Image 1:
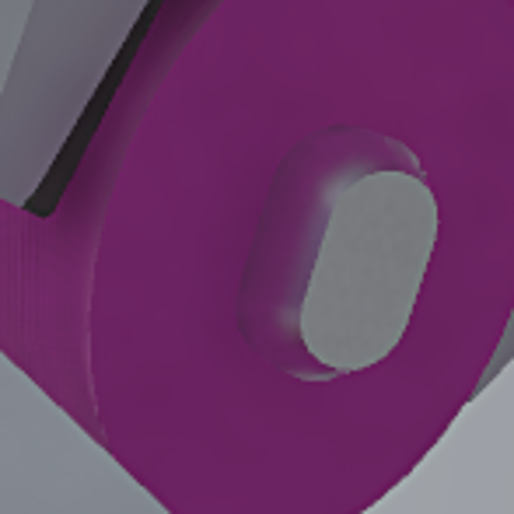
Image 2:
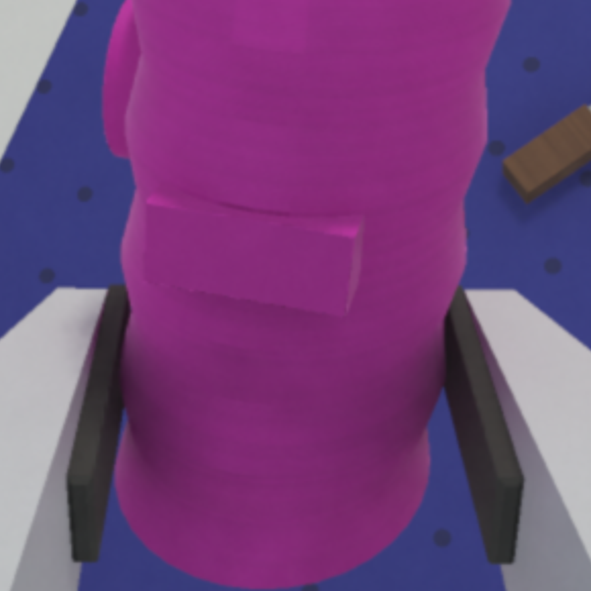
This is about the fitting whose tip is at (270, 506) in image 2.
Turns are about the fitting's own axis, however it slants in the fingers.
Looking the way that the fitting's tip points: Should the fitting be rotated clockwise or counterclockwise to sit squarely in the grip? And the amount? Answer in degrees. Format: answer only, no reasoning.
13° counterclockwise
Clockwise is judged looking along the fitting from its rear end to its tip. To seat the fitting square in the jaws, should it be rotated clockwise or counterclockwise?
counterclockwise
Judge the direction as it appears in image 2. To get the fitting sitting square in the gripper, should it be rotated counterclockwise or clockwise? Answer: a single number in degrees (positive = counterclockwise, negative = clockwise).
13
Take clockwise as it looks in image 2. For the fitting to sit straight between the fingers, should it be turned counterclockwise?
yes
